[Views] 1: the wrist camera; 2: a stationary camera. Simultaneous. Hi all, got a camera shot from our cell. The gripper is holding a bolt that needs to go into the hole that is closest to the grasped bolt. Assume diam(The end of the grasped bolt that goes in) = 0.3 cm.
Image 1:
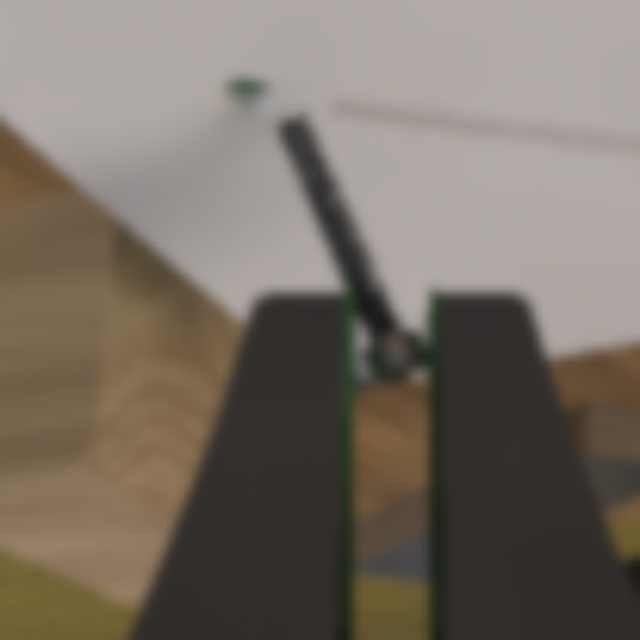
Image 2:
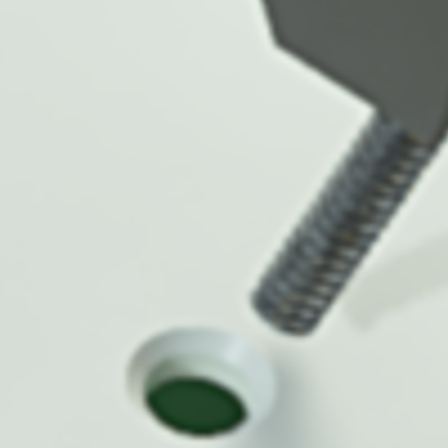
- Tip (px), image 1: (291, 121)
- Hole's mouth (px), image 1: (246, 98)
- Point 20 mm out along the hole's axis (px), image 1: (233, 332)
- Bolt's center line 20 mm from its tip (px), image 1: (393, 351)
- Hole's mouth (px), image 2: (200, 383)
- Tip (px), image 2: (280, 314)
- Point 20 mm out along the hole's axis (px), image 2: (257, 13)
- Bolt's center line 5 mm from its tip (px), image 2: (346, 218)
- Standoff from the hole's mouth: 0.16 cm
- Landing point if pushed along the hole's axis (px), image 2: (275, 342)
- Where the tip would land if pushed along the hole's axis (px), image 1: (292, 103)

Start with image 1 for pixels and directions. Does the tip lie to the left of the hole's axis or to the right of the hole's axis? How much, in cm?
Right, 0.36 cm

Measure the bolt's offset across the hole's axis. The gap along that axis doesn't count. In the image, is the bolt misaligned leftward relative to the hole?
No

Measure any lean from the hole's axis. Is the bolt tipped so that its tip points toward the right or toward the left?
Its tip points toward the left.

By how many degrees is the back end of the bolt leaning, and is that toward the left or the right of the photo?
24°, toward the right.

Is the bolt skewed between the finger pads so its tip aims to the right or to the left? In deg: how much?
Left, 23°

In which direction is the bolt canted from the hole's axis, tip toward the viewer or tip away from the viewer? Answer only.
Toward

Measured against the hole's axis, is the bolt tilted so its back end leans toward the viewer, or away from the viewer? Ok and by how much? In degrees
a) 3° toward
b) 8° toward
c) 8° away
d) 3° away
c
